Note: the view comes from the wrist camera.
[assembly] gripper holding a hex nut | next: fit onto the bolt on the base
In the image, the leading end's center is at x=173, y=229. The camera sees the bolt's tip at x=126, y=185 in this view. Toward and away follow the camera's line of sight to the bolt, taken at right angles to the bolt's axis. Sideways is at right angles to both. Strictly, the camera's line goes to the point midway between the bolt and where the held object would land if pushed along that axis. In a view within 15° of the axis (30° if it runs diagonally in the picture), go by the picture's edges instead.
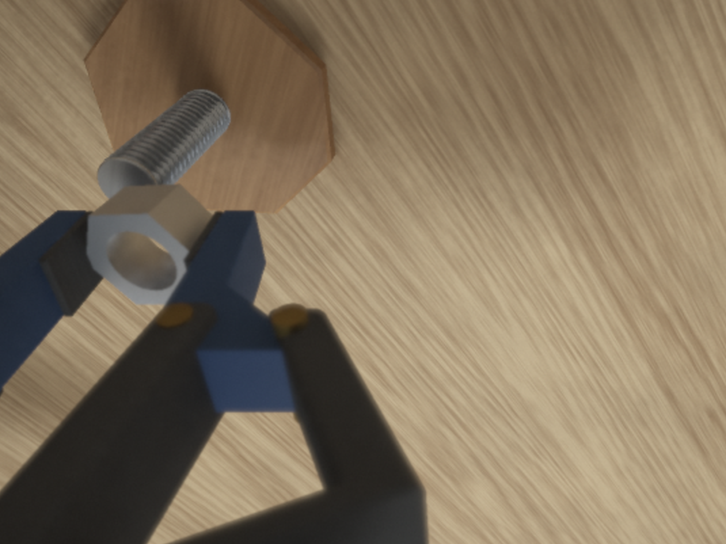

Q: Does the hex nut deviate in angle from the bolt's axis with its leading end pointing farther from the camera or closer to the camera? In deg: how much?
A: closer, 4°
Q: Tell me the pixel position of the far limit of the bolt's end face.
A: x=111, y=202
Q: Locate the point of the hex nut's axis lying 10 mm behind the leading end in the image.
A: x=142, y=261
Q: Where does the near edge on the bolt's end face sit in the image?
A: x=142, y=168
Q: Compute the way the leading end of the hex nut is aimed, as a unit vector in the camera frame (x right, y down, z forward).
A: [0.15, -0.55, 0.82]
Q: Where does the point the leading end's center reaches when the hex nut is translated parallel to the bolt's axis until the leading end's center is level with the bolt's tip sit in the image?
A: x=188, y=212
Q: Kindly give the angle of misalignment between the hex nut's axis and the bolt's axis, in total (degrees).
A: 5°
